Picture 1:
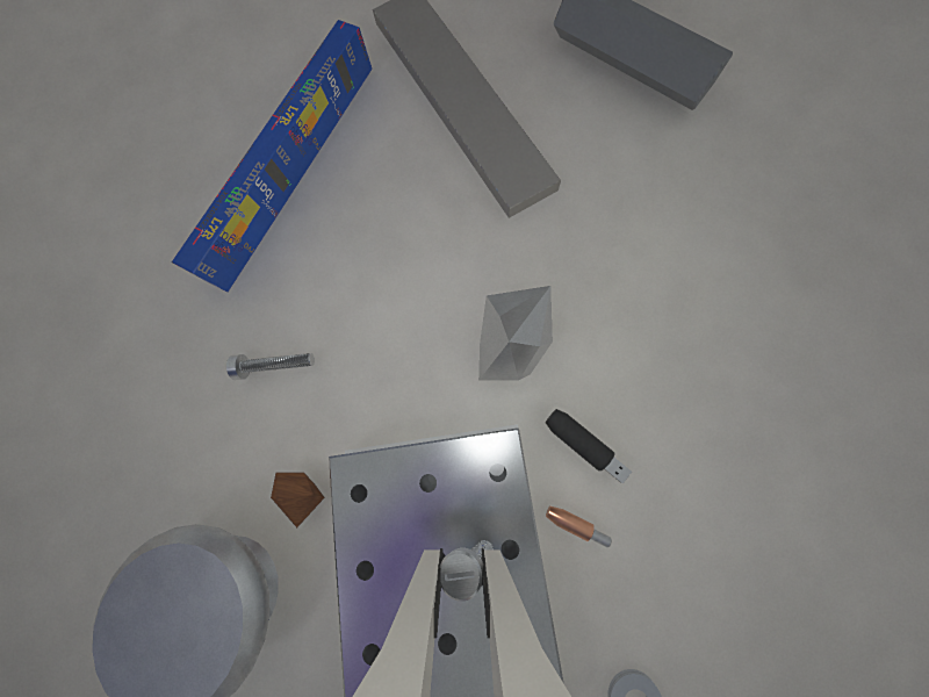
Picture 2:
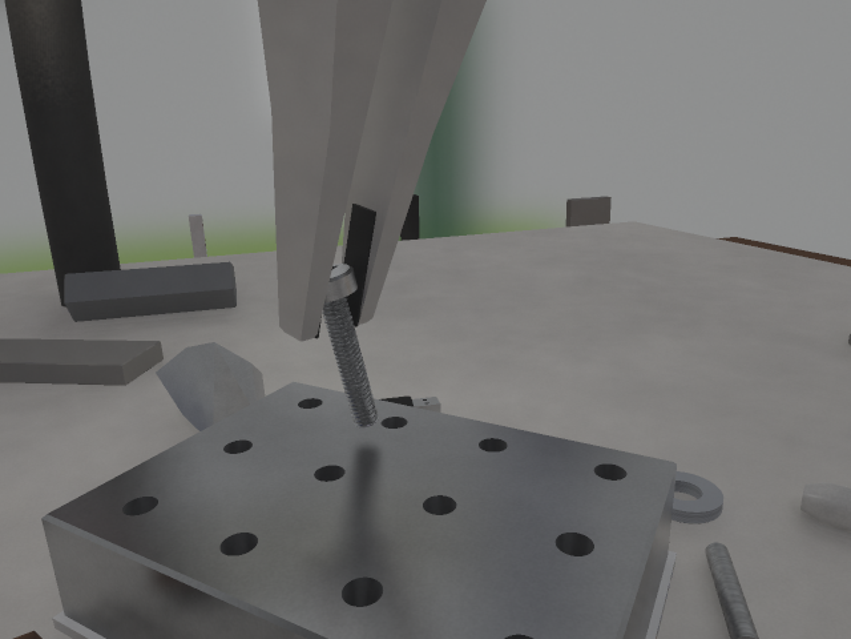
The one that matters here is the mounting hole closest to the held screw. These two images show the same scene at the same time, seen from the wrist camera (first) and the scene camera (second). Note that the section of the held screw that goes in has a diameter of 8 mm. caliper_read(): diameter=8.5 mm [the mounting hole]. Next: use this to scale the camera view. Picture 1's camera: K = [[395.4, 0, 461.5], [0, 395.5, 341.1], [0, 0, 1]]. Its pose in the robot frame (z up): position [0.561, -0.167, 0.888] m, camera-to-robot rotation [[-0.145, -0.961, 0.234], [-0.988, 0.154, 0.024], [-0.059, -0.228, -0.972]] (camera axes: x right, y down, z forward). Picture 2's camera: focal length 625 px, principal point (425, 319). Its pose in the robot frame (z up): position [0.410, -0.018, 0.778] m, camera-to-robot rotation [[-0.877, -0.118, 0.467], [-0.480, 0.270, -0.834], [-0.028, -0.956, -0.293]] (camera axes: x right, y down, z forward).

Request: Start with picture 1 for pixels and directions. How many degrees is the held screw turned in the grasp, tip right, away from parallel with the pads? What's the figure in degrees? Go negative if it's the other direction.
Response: 13.4

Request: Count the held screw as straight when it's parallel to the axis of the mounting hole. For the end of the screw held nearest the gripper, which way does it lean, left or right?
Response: left

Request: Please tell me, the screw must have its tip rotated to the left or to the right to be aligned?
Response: To the left.

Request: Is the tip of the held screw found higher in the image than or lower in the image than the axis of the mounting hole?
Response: higher

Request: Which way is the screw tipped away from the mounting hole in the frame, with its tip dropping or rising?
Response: dropping

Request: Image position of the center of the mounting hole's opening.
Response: (510, 549)

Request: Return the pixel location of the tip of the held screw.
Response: (485, 549)

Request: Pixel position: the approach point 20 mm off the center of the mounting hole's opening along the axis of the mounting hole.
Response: (513, 563)

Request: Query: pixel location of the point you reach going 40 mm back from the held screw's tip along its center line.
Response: (465, 570)

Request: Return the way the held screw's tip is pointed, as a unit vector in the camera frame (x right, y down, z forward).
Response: [0.23, 0.30, 0.92]

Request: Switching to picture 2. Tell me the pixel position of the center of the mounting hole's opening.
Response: (394, 422)

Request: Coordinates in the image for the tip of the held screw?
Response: (366, 421)

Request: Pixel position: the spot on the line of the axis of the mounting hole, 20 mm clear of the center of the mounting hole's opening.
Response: (391, 363)

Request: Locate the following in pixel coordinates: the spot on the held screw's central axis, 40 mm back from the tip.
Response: (333, 300)

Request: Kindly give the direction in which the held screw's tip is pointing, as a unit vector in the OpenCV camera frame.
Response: [0.20, 0.91, 0.37]

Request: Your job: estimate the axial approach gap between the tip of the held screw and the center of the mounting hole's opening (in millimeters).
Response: 4.9 mm

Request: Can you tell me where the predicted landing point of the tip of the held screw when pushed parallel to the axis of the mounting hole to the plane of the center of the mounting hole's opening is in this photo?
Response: (367, 435)

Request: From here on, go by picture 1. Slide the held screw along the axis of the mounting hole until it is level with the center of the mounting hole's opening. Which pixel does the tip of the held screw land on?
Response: (485, 546)

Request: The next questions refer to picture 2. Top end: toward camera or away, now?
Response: toward

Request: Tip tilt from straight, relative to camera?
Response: 4.2° away from the camera.

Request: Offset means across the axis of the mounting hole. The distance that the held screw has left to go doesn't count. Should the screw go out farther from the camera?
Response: Yes
